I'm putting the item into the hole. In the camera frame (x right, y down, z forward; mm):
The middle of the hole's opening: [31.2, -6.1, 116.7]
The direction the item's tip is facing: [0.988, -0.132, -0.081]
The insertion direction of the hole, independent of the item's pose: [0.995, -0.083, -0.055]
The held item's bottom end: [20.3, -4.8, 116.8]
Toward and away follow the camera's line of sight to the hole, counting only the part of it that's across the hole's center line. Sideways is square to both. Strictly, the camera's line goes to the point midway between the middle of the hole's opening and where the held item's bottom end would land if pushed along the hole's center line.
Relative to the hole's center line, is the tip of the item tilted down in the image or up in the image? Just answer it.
Up
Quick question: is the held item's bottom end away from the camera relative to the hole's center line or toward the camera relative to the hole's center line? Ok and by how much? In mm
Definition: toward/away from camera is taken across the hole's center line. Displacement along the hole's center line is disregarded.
Toward, 0.6 mm
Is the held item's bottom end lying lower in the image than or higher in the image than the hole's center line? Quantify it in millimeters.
Lower, 0.3 mm
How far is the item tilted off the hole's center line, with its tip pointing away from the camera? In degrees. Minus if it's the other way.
-1
